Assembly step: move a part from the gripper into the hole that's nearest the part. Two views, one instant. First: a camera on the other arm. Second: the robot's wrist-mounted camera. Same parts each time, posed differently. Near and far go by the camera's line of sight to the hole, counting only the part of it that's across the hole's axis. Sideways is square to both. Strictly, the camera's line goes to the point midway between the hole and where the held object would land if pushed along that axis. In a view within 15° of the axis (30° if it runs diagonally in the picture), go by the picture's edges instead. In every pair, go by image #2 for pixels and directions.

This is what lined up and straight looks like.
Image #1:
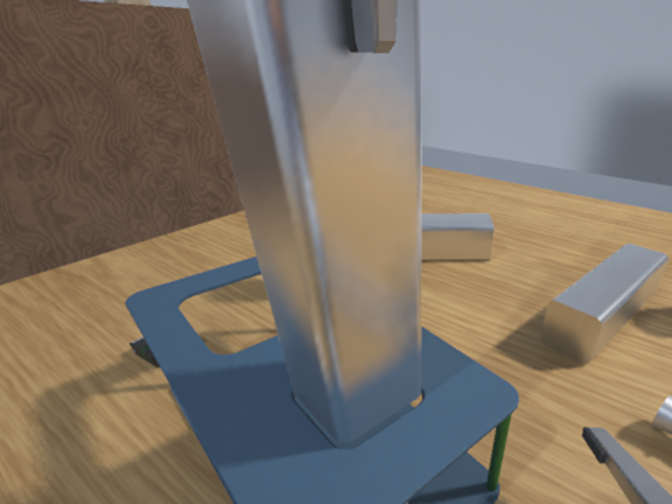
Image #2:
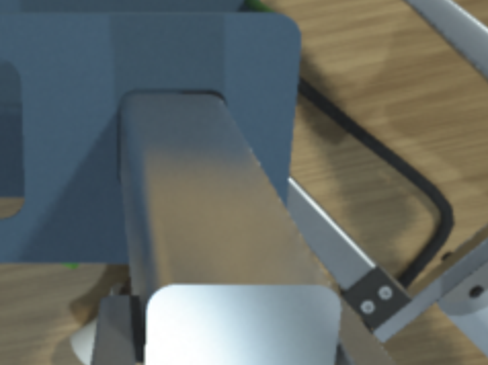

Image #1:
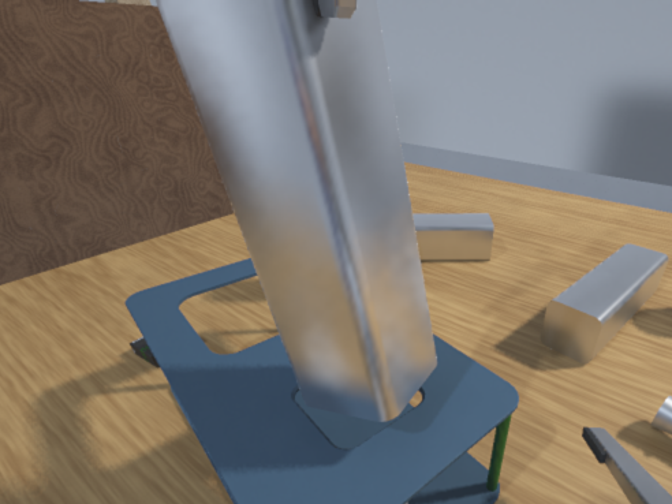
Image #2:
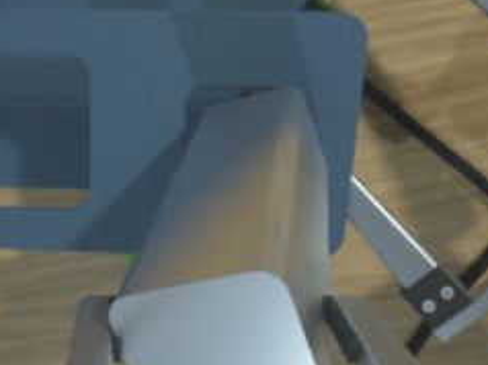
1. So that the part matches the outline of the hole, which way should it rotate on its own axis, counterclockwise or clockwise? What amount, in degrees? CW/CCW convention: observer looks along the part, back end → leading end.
clockwise, 22°

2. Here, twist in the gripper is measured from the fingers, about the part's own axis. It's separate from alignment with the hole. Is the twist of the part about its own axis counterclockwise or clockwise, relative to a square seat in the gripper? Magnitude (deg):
counterclockwise, 22°

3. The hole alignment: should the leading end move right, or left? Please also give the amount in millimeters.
left, 8 mm
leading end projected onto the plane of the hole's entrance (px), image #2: [258, 133]

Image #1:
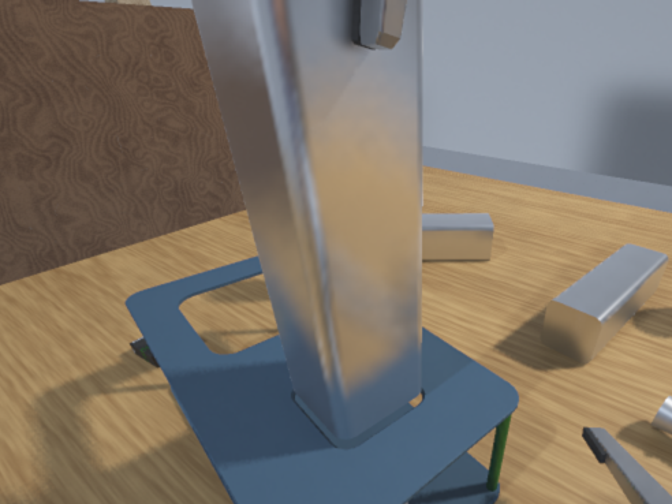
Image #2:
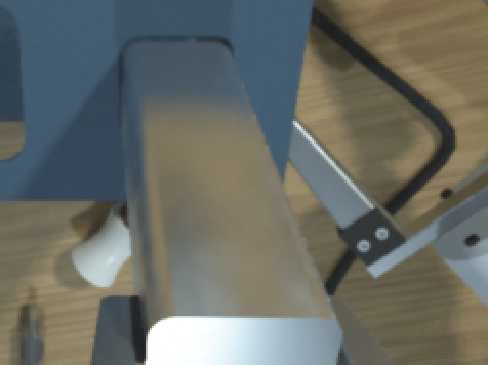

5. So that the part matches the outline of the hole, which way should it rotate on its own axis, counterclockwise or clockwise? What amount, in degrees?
0°

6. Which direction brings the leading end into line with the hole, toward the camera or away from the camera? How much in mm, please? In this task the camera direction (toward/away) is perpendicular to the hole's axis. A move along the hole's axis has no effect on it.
0 mm

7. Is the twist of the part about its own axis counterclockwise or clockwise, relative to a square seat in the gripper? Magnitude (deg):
0°

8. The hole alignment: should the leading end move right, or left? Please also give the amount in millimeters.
0 mm
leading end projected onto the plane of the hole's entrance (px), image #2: [174, 86]

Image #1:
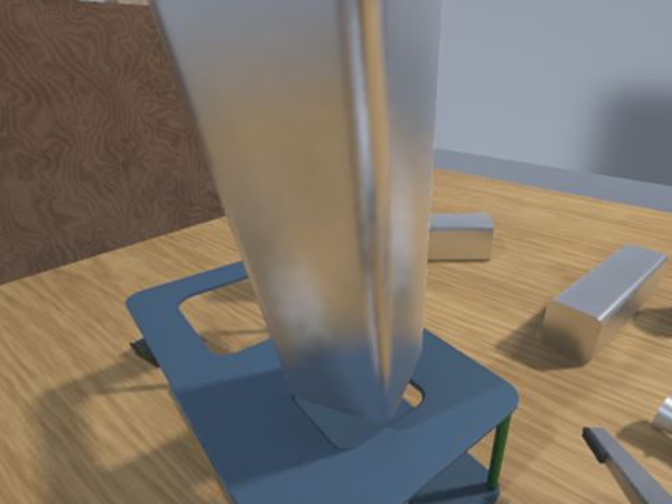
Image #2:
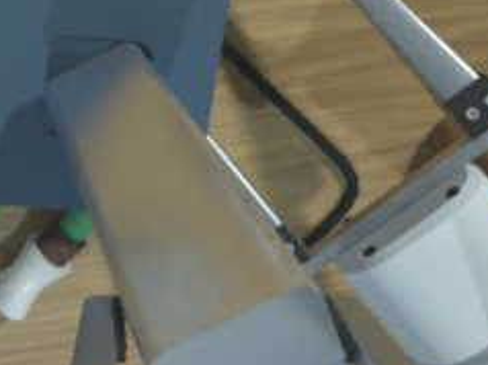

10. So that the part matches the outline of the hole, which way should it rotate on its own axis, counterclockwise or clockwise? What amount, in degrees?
clockwise, 30°

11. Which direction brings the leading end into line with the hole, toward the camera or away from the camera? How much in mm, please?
toward, 1 mm

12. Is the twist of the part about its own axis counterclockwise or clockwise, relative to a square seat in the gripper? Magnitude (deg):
counterclockwise, 24°

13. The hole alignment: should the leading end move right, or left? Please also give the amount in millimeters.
left, 3 mm
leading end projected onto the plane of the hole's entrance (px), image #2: [104, 90]
